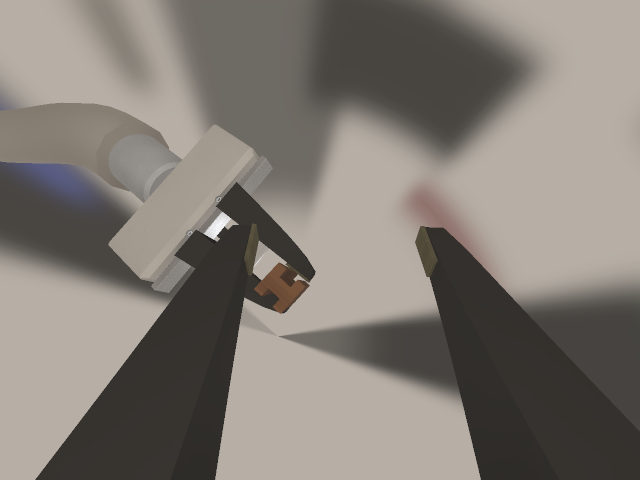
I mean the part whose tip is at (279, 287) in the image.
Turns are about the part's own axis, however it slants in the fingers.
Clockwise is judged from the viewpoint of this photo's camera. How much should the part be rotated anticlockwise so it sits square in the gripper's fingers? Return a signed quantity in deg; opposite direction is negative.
5
